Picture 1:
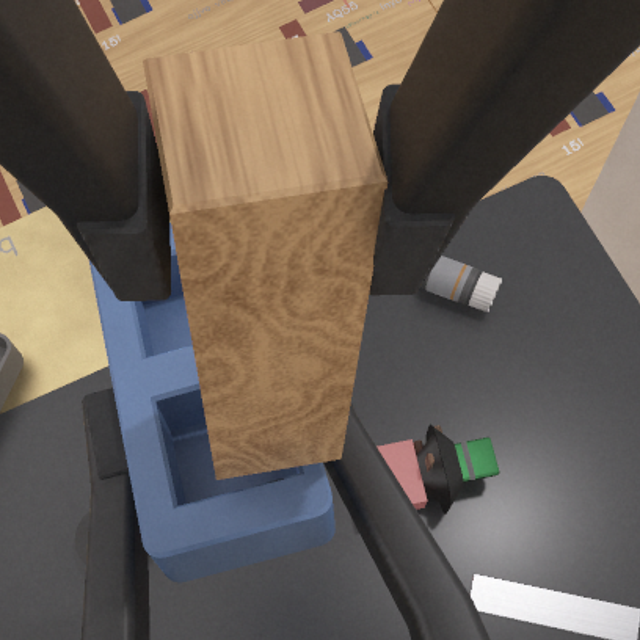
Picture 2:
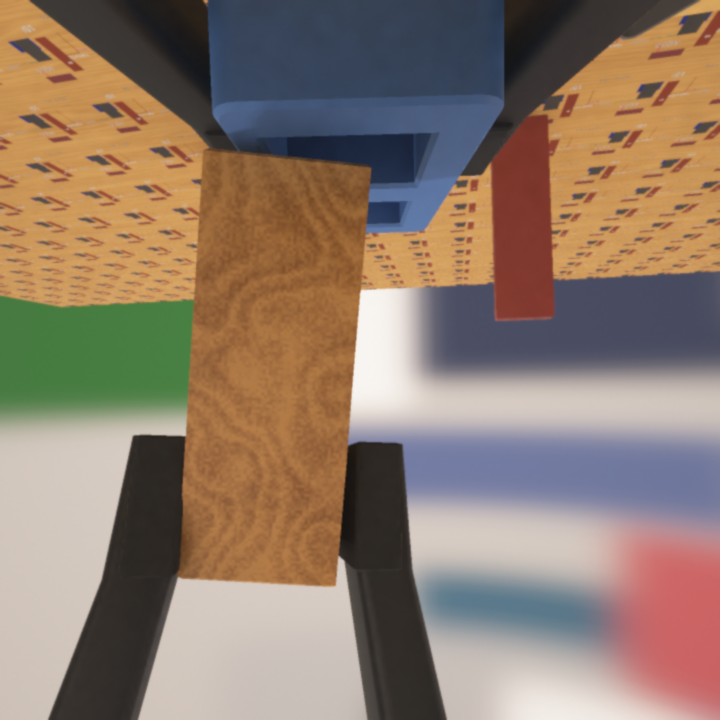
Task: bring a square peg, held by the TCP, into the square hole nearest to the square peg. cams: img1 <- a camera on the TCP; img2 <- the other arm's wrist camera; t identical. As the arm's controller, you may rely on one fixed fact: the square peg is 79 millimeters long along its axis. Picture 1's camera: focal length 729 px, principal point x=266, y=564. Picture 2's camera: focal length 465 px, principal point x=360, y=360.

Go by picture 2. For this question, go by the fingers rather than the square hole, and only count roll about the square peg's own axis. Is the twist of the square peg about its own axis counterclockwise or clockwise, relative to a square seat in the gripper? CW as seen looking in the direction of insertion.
counterclockwise

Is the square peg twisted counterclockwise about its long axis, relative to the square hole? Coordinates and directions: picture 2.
no

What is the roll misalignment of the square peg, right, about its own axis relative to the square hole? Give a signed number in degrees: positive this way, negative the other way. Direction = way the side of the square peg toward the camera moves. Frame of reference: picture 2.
+3

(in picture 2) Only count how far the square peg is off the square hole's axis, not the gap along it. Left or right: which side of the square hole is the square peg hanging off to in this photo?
left

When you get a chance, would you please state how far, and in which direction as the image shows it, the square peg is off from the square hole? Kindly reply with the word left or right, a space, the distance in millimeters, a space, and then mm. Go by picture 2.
left 11.2 mm

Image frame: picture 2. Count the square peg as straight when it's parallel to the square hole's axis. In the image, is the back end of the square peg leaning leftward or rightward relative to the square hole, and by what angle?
Leftward, 6°

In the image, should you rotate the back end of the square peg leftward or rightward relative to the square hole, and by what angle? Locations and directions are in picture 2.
Rightward, 6°

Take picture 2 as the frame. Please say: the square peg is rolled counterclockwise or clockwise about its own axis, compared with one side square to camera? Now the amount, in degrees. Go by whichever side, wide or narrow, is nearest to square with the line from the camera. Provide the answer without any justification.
counterclockwise, 6°

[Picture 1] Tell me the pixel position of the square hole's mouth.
x=224, y=434

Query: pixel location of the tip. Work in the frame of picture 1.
x=267, y=417

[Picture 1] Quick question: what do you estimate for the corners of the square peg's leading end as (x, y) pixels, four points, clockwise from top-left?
x=201, y=377, x=313, y=359, x=337, y=458, x=219, y=478

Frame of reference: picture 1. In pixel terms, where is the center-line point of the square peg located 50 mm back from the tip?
x=263, y=265

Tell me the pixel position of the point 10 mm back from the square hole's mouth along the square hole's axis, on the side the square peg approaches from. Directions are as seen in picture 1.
x=217, y=412

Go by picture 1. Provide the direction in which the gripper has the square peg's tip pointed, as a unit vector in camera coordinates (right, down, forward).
[0.01, 0.34, 0.94]

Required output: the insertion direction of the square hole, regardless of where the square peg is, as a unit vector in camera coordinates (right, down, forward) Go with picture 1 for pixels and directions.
[0.12, 0.32, 0.94]

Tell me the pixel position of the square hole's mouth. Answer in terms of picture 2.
x=349, y=167

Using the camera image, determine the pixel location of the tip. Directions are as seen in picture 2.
x=295, y=181

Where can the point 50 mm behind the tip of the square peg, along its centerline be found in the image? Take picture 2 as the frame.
x=278, y=417

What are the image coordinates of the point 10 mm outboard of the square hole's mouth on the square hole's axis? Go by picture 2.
x=350, y=216

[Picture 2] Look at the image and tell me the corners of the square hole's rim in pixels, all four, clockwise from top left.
x=261, y=140, x=433, y=135, x=414, y=186, x=288, y=190

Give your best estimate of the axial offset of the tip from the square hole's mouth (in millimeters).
2.6 mm

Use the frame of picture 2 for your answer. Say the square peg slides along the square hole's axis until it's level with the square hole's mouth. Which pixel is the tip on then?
x=295, y=168

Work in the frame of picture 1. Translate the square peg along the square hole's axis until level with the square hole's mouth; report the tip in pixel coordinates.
x=269, y=422

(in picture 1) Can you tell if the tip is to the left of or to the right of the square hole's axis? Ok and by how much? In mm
right, 11.2 mm
